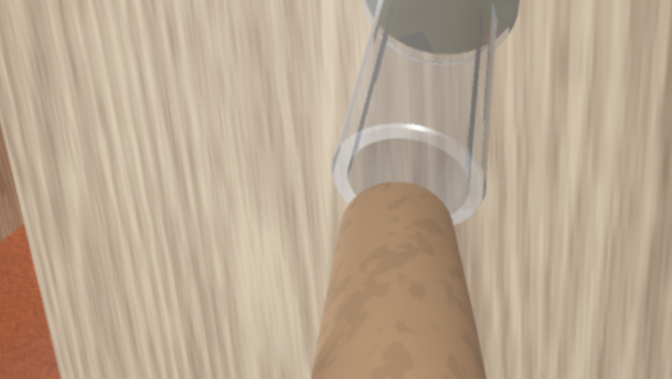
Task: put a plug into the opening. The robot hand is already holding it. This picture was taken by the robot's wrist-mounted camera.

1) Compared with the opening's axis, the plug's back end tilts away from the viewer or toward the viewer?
toward

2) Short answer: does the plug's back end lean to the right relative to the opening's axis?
yes

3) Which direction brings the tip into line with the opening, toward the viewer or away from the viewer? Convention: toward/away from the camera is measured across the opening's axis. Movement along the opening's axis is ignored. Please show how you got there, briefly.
Tip at (396, 232), opening at (407, 182)
Gap along the axis ≈ 10.5 mm
Pushed straight in, it lands at (406, 175)
Its miss has a component of 6.6 px toward the viewer
Scale that way ≈ 4.44 px/mm
Offset = 6.6 / 4.44 = 1.5 mm
Answer: away

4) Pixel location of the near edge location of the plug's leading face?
(403, 181)

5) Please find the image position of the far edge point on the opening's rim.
(400, 220)

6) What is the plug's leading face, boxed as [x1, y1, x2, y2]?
[339, 181, 453, 281]

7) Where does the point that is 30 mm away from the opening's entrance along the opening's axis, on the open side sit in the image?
(373, 376)

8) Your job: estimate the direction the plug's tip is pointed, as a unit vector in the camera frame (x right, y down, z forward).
[0.02, -0.28, 0.96]

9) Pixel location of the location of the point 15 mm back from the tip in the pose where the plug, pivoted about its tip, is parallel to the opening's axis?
(378, 333)
